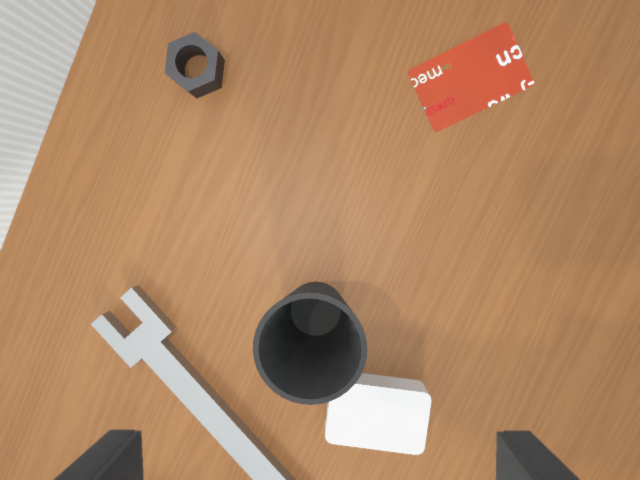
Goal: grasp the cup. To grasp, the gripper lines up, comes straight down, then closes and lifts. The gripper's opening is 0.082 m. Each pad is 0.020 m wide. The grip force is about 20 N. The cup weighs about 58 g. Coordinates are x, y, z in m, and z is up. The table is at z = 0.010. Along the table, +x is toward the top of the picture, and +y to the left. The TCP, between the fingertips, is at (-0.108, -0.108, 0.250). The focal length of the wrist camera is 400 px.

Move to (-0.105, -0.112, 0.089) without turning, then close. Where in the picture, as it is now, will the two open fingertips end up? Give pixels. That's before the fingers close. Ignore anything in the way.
(268, 302) and (397, 301)

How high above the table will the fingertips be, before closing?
0.079 m

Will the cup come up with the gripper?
No
